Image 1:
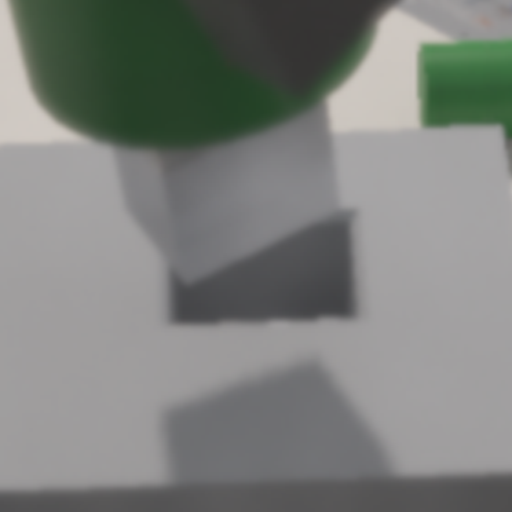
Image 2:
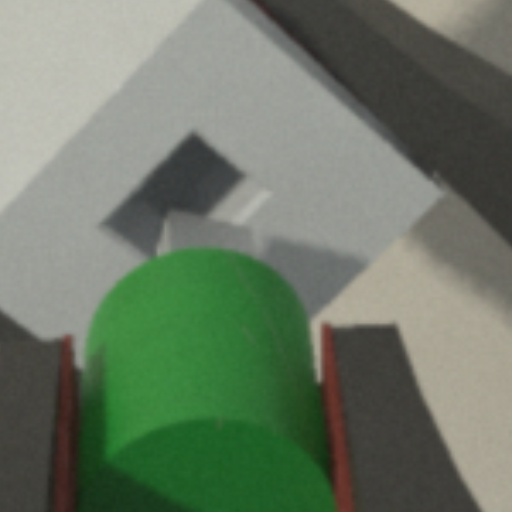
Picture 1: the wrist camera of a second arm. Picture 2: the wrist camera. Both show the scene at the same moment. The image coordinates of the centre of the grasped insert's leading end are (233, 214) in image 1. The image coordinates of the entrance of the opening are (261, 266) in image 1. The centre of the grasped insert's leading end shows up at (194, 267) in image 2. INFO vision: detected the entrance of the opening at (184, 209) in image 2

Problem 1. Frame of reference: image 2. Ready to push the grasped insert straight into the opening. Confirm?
Not yet. Tilt the grasped insert's back end 4.6 degrees right and 2.2 degrees towards the camera, pivoting on its tip. Twist it 28.4 degrees clockwise, as seen from its back end. Move the grasped insert 2.2 mm towards the camera. Then guide it straight in.

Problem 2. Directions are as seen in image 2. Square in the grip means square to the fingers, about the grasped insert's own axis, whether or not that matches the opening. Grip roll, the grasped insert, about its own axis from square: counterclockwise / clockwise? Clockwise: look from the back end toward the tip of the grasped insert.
Clockwise
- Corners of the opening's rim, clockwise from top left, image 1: (168, 221), (350, 215), (359, 313), (167, 320)
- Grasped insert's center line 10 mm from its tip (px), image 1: (209, 72)
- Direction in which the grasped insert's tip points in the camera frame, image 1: [0.11, 0.71, 0.70]
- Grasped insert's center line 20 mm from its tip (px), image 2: (200, 413)
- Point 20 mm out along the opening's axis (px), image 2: (209, 329)
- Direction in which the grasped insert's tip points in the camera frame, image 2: [-0.01, -0.52, 0.85]
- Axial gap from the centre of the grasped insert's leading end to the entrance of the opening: 6.0 mm
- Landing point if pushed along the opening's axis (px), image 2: (187, 234)
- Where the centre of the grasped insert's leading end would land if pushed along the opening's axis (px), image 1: (237, 289)
